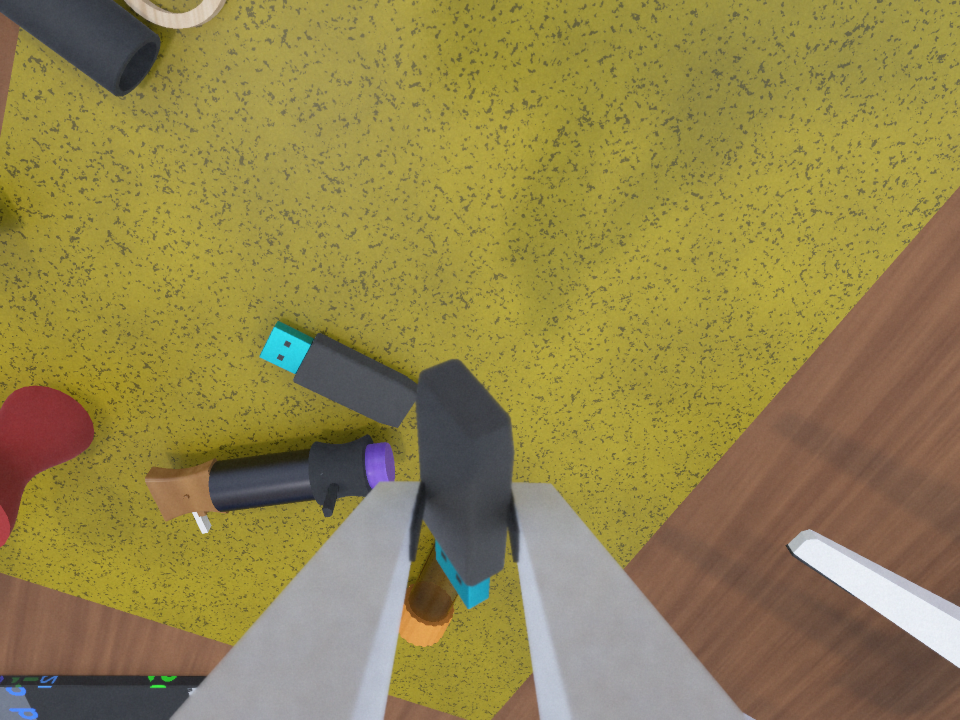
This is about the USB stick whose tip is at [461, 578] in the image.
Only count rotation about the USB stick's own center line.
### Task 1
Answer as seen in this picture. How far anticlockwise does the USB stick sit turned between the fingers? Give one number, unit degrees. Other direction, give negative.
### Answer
32
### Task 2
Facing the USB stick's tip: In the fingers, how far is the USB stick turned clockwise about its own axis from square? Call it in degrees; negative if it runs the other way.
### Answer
32
